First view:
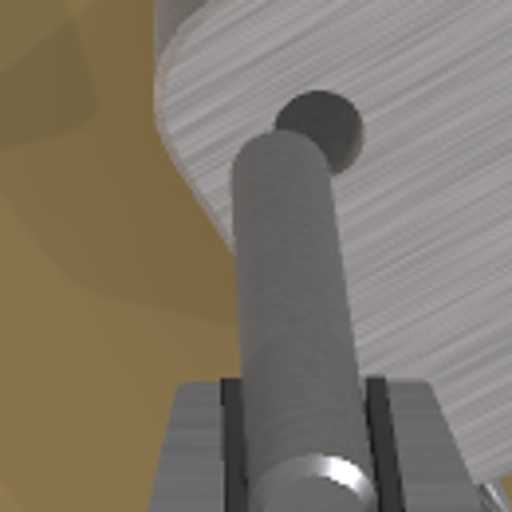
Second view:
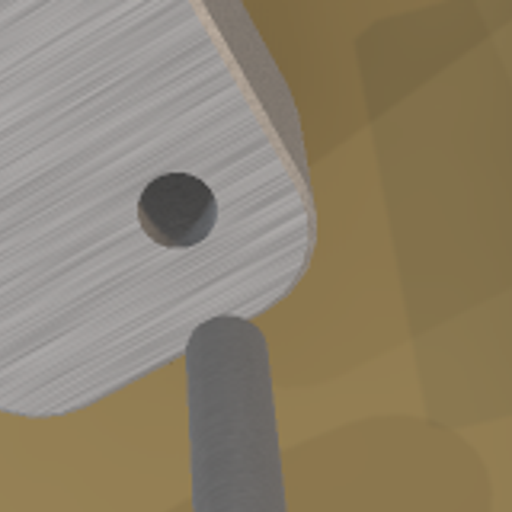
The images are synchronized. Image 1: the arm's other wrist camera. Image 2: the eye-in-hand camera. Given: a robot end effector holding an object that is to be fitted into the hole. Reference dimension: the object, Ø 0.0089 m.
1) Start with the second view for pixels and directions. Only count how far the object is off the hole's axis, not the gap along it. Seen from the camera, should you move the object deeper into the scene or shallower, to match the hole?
Shallower

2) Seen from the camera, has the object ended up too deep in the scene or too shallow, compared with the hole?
Too deep

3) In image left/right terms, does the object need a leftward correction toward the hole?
Yes

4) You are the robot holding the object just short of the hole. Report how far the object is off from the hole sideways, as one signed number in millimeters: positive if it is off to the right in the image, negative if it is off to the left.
+4 mm

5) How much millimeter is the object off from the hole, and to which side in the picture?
4 mm to the right
